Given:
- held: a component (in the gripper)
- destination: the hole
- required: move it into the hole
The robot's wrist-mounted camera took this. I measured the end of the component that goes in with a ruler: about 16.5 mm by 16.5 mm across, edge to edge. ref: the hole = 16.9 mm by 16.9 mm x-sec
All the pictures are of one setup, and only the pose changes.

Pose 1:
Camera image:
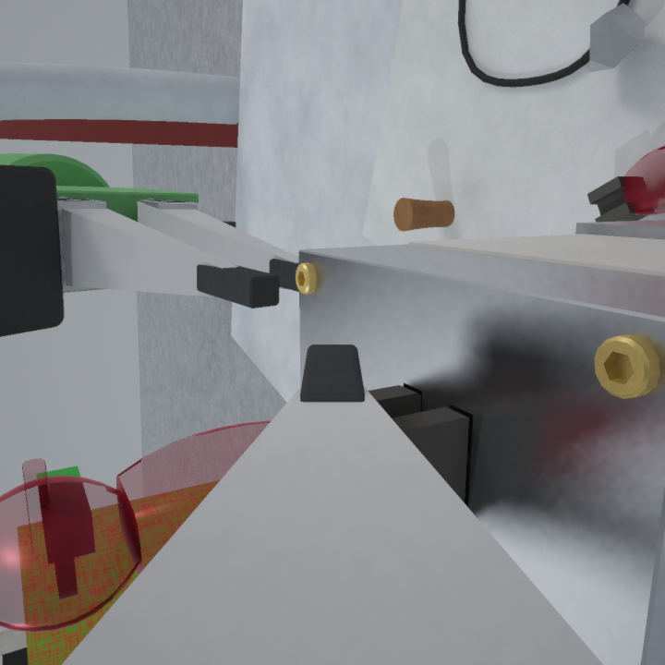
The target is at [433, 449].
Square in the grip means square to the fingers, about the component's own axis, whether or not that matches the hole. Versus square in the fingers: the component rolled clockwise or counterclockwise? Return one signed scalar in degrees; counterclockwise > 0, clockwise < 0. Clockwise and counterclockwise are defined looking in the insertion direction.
0.0

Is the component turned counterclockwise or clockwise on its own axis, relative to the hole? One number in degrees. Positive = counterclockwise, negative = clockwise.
0.0

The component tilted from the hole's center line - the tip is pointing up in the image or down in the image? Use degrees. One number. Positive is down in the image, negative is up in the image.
0.0

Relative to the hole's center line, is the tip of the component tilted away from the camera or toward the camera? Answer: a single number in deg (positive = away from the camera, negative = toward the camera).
0.0

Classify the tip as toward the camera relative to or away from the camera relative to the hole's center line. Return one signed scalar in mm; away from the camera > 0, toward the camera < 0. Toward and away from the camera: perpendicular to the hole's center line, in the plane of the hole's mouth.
0
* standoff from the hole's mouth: 0 mm

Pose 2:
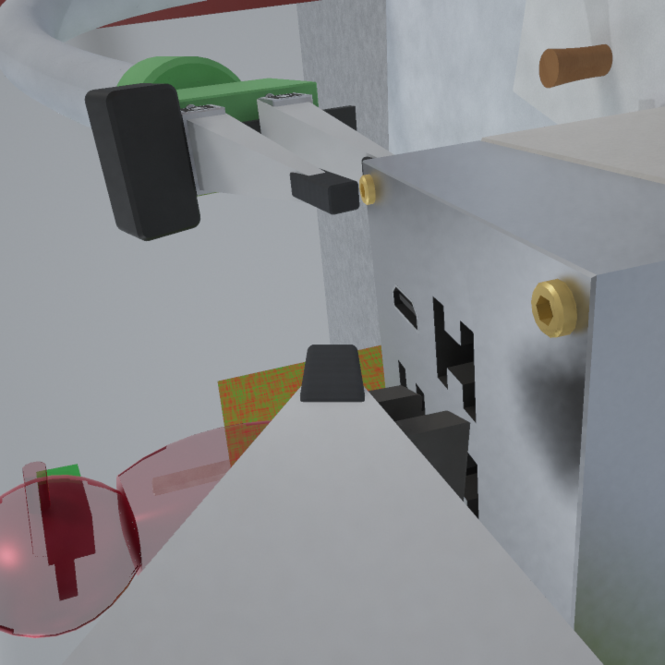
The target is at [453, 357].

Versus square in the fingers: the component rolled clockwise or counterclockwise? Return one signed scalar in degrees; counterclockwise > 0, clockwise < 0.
-2.4

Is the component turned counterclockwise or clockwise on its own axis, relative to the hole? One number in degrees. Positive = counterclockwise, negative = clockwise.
6.5

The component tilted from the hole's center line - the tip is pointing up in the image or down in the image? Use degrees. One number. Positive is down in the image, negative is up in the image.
1.6

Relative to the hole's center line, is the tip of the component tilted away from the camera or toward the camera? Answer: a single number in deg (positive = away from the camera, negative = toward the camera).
19.4

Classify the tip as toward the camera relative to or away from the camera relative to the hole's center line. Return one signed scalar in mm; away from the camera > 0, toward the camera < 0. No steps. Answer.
-7
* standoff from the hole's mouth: 10 mm

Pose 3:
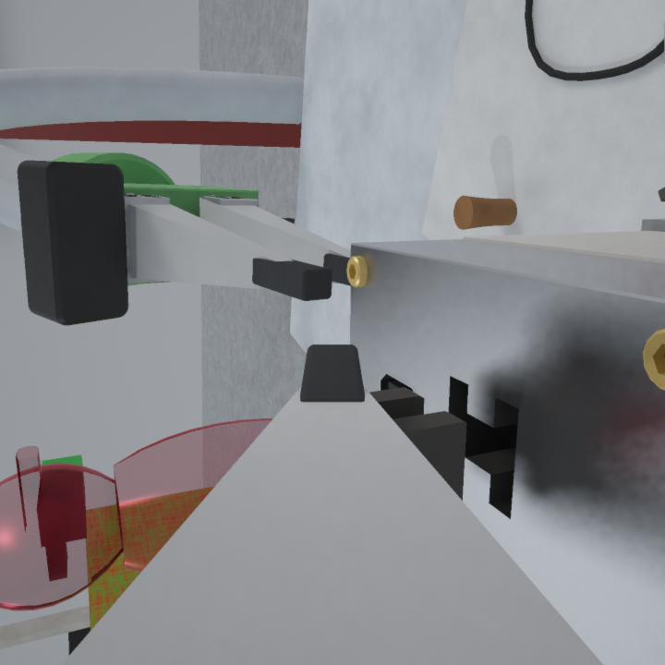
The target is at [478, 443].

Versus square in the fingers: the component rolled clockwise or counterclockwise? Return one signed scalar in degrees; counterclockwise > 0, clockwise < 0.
0.0

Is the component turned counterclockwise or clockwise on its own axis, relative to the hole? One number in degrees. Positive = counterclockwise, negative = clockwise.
0.0

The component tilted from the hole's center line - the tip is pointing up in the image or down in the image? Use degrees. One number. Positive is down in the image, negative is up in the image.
0.0

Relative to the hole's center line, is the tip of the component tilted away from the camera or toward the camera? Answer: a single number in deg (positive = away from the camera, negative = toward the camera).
0.0

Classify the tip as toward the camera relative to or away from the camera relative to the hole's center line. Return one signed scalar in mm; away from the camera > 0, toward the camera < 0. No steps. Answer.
2
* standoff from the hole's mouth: 7 mm

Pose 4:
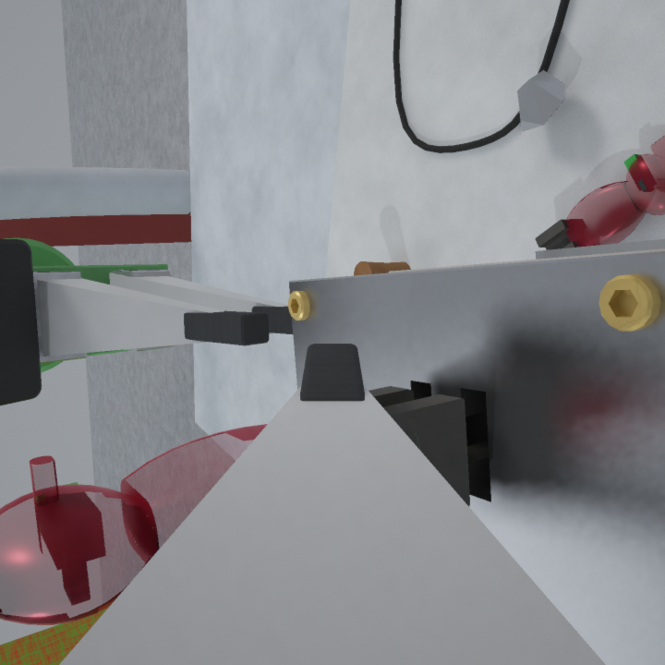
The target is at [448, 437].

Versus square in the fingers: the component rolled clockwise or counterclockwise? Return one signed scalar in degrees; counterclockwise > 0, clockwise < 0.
9.0

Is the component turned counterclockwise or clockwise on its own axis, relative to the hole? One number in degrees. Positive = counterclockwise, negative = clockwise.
0.0

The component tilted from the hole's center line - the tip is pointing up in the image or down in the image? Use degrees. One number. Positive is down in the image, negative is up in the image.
0.1

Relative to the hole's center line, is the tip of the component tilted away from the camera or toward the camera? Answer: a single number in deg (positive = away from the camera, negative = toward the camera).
-0.1

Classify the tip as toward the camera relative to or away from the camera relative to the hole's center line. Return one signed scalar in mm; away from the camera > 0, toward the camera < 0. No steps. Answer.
0
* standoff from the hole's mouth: 4 mm
